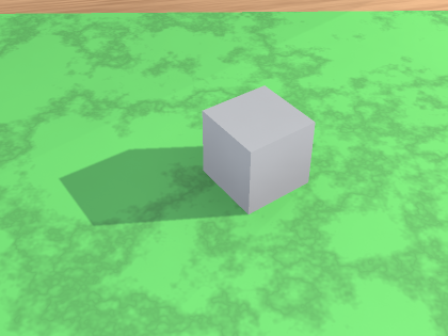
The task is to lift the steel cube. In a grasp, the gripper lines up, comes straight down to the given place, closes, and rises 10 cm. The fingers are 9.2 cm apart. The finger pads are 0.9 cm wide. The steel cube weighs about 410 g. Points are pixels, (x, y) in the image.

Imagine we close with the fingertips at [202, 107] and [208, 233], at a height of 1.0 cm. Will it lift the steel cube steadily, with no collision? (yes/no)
no
